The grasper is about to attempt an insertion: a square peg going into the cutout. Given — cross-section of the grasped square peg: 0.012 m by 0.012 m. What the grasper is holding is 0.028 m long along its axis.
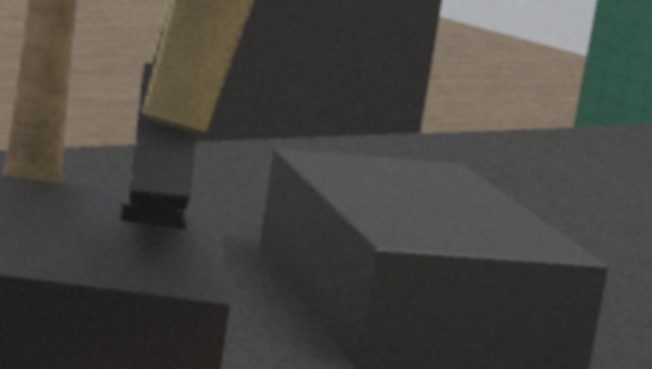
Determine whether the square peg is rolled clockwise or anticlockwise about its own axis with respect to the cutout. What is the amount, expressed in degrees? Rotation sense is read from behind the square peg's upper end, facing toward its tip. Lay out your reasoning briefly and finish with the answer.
Across its tip, its midline runs from (132, 199) to (185, 204)
Matched to the cutout, that would run from (132, 199) to (185, 204)
So it's rolled about 0°
Answer: 0 degrees

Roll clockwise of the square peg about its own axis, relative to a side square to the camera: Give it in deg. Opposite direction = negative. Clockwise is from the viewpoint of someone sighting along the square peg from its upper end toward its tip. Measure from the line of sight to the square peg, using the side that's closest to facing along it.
-2

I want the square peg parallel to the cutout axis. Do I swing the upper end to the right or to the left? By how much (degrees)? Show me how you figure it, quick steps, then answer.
Tip at (158, 202)
10 mm back along its center line: (163, 154)
If it were straight, that would be at (165, 154)
The difference has a component of 1.7 px to the left
At about 4.95 px/mm, that's 1.7 / 4.95 = 0.3 mm
Its upper end leans asin(0.3 / 10) = 2° that way, so its tip points to the right
Answer: 2 degrees right

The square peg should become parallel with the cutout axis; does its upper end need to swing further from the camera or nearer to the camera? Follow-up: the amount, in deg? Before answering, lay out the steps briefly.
If it were straight, the square peg would be seen about 75° from end-on
It's seen about 103° from end-on
Its upper end leans 103 - 75 = 28° further from the camera, so its tip points nearer to the camera
Answer: 28 degrees nearer

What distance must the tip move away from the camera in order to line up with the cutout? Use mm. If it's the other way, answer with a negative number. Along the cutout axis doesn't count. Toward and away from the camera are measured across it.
-0.9

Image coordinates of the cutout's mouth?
(153, 216)

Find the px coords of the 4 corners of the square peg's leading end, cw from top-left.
(133, 193), (187, 199), (183, 210), (131, 204)

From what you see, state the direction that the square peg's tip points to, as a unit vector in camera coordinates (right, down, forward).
[-0.11, 0.95, -0.30]

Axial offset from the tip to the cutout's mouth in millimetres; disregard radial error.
2.8 mm

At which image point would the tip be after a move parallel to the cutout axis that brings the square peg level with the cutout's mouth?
(157, 215)

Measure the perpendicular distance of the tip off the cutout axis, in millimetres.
1.2
